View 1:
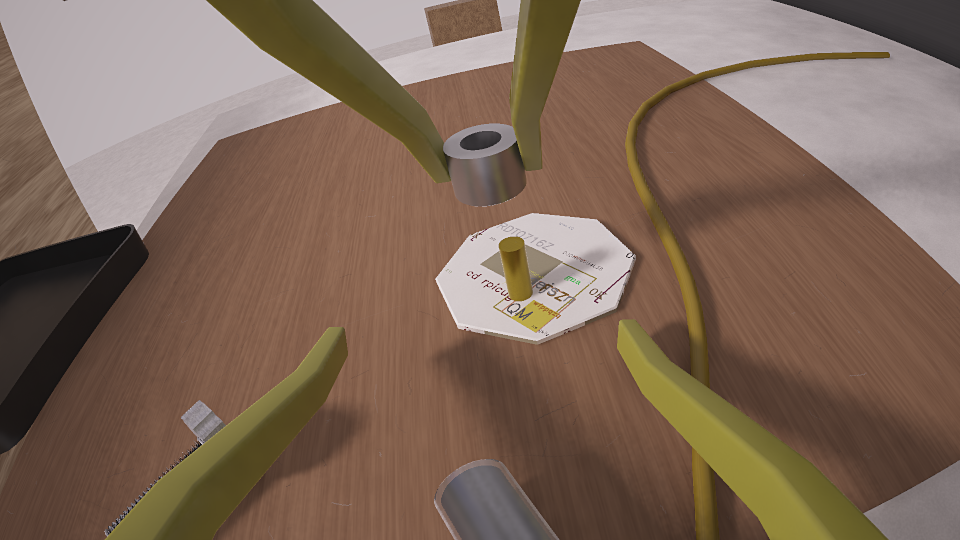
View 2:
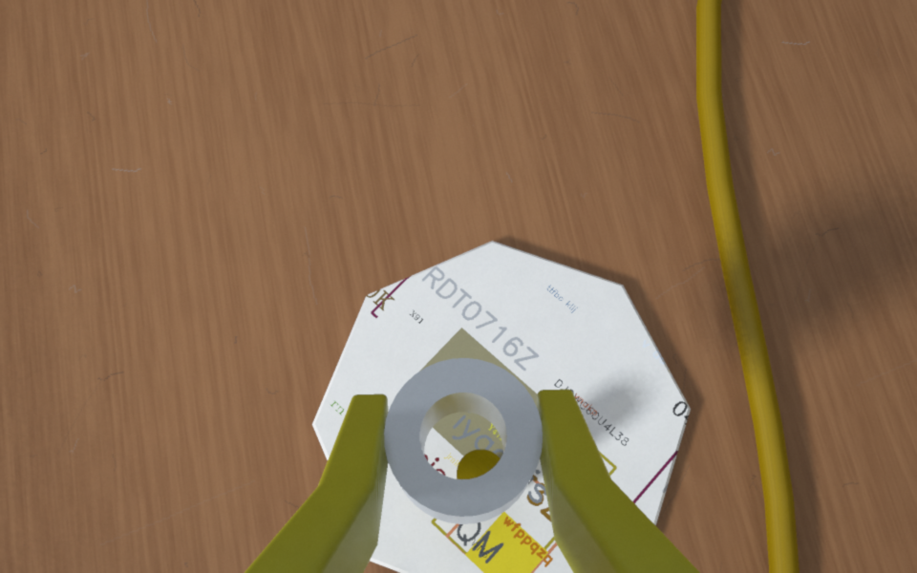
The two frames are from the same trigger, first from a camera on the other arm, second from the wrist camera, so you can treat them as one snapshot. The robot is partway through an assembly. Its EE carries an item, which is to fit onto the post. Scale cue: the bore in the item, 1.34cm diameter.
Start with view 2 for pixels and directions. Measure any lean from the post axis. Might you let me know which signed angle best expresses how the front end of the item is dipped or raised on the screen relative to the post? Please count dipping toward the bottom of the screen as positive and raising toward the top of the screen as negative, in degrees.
-2°
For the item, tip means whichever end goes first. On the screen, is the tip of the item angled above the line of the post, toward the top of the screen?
Yes
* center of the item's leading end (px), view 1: (490, 186)
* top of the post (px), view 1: (511, 243)
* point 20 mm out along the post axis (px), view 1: (502, 195)
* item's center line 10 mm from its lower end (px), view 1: (484, 160)
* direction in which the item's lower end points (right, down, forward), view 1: [0.19, 0.76, 0.62]
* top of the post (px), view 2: (481, 473)
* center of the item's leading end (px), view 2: (463, 451)
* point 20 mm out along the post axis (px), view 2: (482, 455)
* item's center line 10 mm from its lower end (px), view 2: (463, 442)
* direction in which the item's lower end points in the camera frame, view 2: [0.01, 0.29, 0.96]
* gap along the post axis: 23.9 mm
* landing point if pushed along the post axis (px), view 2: (464, 472)
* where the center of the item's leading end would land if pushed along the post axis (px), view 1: (502, 244)
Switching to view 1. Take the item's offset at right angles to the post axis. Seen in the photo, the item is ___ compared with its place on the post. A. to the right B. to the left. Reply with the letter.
B
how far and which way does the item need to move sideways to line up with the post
3.1 mm right
